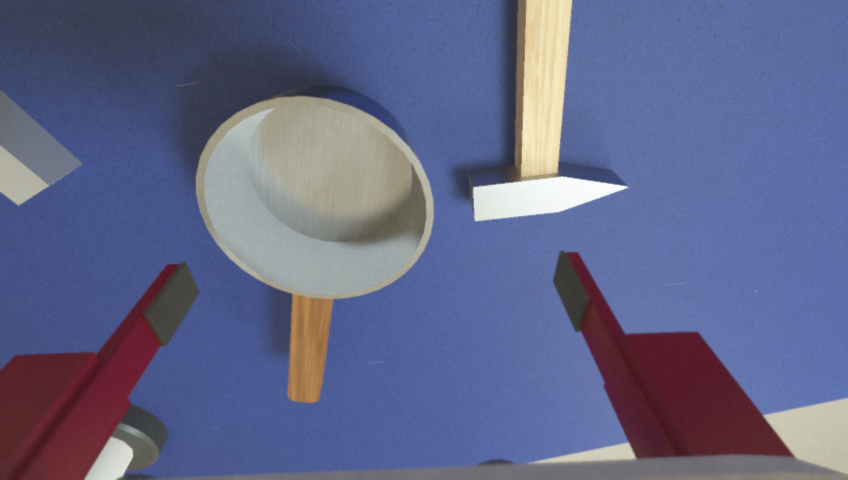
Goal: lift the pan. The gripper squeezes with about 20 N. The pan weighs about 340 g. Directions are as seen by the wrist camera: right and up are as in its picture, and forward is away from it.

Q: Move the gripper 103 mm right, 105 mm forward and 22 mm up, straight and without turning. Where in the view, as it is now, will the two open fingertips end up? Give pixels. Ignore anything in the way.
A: (518, 213) and (691, 208)

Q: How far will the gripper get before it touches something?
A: All the way

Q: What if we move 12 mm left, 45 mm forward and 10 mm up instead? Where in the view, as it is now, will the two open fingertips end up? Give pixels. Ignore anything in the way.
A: (230, 237) and (479, 230)

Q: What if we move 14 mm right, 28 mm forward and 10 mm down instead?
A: (292, 302) and (571, 293)
